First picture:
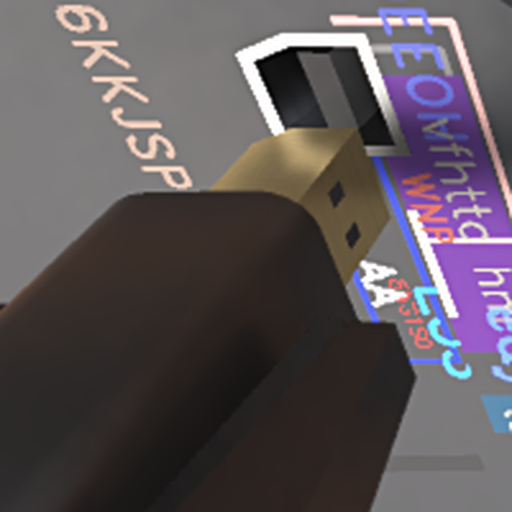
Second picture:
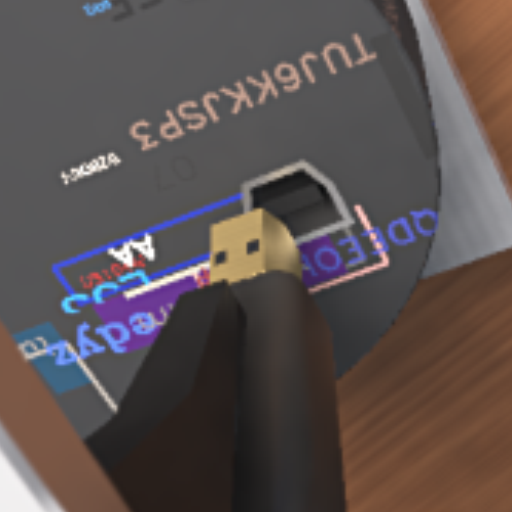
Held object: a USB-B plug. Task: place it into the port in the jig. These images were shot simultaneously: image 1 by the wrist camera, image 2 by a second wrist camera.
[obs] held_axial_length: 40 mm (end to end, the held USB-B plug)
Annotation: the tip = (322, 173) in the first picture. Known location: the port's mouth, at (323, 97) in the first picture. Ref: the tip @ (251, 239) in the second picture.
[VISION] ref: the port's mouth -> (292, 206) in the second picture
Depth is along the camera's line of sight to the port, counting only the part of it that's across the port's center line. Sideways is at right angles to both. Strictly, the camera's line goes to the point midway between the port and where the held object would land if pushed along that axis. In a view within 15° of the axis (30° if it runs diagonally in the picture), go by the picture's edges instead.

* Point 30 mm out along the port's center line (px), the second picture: (292, 408)
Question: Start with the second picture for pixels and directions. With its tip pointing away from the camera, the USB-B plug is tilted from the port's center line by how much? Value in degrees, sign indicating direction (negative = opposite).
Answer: -5
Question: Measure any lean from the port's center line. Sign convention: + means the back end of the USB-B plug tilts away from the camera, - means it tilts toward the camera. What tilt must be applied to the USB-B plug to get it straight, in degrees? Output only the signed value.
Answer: -5
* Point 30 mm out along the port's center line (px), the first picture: (19, 375)
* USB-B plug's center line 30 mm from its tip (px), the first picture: (74, 483)
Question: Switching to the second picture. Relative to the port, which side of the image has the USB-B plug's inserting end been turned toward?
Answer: Left
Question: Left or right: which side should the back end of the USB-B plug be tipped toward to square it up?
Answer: Left
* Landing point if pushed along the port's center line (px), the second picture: (251, 221)
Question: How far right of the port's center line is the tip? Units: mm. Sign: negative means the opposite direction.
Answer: -4
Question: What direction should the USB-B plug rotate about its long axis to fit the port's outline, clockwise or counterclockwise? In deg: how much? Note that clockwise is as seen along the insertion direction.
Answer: Counterclockwise, 2°
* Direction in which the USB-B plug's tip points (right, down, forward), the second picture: [-0.06, -0.62, 0.79]
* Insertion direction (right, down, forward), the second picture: [-0.03, -0.55, 0.83]
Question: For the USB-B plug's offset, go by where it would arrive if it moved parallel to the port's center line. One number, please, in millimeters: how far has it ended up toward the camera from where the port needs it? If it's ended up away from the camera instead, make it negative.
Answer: -2 mm
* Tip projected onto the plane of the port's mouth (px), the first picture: (345, 150)
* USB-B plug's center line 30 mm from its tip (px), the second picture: (255, 472)
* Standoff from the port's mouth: 3 mm
